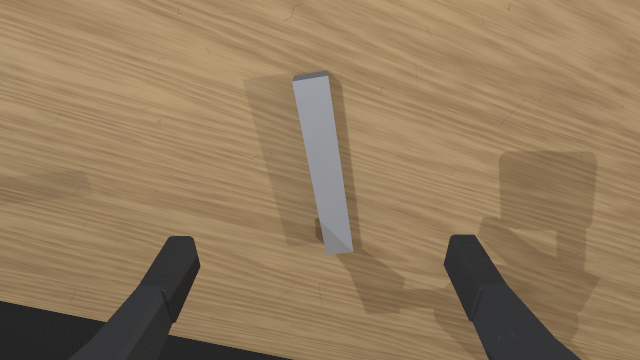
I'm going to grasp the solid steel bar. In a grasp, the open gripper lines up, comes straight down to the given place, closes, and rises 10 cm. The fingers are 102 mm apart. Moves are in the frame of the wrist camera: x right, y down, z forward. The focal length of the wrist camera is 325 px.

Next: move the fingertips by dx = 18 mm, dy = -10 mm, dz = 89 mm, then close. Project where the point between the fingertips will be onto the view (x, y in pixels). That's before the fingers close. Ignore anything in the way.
[347, 207]

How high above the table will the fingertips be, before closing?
18 mm

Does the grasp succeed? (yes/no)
no

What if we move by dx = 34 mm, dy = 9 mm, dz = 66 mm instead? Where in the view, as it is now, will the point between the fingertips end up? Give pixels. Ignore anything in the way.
[377, 242]

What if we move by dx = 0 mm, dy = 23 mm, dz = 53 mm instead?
[321, 271]

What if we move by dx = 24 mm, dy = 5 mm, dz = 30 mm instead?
[369, 248]
